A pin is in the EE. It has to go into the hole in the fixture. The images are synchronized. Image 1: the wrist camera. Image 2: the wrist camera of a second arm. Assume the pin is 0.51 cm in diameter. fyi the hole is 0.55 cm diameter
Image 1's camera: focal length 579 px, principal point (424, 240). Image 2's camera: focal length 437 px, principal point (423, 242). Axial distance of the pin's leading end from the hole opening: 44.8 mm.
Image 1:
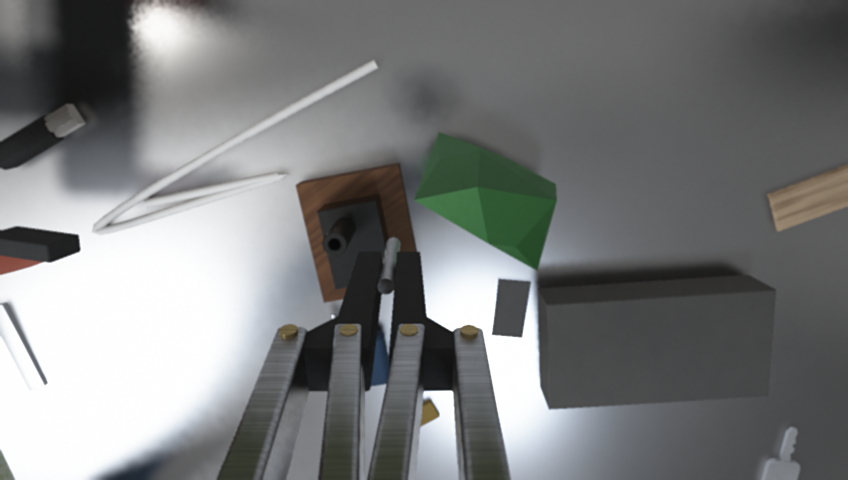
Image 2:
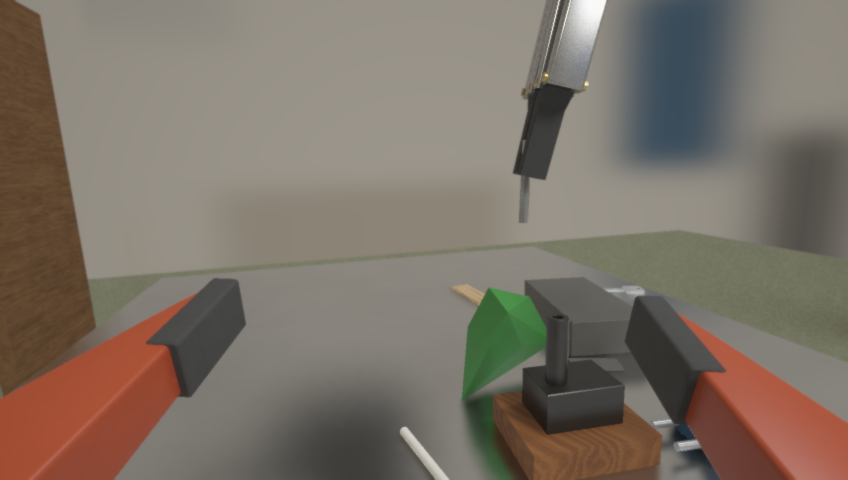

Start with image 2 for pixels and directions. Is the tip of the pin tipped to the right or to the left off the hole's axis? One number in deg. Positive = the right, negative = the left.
-2

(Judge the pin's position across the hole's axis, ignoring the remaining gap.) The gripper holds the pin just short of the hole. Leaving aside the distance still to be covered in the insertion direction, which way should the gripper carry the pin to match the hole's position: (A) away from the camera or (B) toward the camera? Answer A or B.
B
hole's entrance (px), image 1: (334, 244)
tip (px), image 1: (393, 244)
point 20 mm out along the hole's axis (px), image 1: (327, 256)
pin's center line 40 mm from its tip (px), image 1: (386, 281)
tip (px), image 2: (523, 222)
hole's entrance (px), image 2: (557, 316)
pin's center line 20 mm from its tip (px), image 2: (525, 186)
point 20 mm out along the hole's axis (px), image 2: (558, 278)
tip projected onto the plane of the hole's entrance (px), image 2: (522, 299)
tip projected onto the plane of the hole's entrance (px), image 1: (398, 219)

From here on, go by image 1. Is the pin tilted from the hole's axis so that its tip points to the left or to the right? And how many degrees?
0°
